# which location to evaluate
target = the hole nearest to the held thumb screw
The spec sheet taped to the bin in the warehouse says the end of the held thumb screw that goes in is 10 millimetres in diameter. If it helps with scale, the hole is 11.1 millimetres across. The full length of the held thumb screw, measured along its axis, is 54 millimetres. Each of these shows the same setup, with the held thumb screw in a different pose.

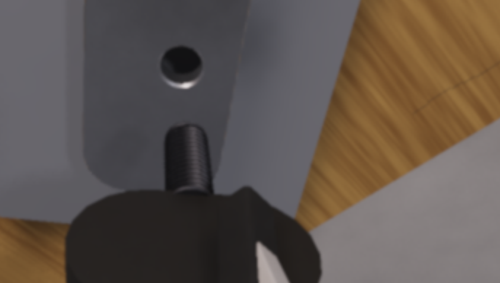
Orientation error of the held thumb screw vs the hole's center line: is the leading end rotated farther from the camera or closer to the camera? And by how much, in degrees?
farther, 2 deg
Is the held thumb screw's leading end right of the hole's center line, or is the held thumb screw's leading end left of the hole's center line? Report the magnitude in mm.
right, 1.9 mm
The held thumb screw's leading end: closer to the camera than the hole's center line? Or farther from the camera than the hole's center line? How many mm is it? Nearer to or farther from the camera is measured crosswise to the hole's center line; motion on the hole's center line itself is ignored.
farther, 0.9 mm
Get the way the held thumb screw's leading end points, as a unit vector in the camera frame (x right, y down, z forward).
[-0.06, -0.61, 0.79]

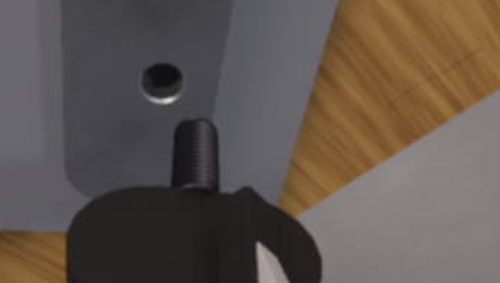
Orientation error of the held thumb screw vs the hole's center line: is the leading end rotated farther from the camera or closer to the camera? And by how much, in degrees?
farther, 5 deg
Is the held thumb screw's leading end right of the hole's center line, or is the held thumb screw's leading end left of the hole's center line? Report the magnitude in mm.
right, 6.7 mm
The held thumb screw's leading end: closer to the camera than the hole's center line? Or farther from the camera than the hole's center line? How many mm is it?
closer, 4.6 mm
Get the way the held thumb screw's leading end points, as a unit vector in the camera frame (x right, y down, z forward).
[0.00, -0.64, 0.77]

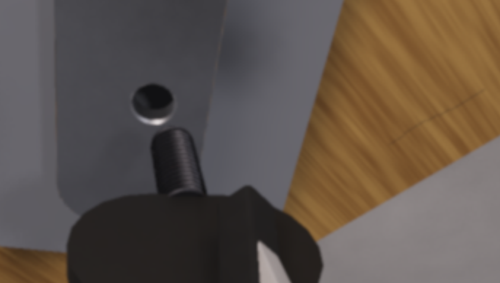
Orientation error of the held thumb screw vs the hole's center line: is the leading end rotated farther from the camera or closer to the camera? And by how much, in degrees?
farther, 4 deg
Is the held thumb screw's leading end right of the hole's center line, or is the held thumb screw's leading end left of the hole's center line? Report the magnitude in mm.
right, 5.4 mm
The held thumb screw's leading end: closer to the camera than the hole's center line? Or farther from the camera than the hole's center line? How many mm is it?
closer, 6.3 mm
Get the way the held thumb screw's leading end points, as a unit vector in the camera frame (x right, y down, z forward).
[-0.15, -0.59, 0.79]

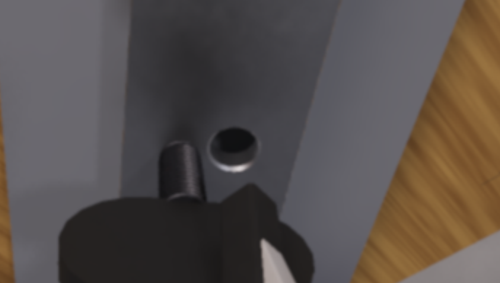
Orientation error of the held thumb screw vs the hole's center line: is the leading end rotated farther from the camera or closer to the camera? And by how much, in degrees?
farther, 9 deg
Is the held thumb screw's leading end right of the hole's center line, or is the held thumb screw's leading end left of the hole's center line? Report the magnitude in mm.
left, 12.3 mm
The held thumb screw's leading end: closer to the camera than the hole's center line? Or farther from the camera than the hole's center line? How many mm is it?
farther, 2.0 mm
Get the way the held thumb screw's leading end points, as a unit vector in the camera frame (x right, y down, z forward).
[-0.06, -0.51, 0.86]

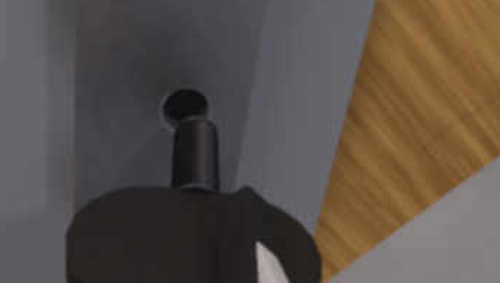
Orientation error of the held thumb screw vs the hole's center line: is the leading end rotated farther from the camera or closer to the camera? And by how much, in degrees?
closer, 5 deg
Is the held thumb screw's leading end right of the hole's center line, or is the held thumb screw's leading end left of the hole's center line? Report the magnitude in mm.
right, 0.9 mm
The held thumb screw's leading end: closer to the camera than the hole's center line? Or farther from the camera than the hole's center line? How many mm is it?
farther, 1.8 mm
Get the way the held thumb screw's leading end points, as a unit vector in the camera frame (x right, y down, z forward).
[0.00, -0.64, 0.77]
